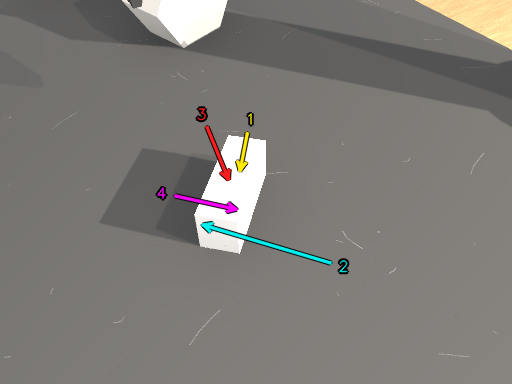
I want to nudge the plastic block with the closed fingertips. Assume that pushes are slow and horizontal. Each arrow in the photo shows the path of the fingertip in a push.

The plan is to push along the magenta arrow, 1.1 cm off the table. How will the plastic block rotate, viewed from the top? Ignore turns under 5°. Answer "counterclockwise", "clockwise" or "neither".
counterclockwise
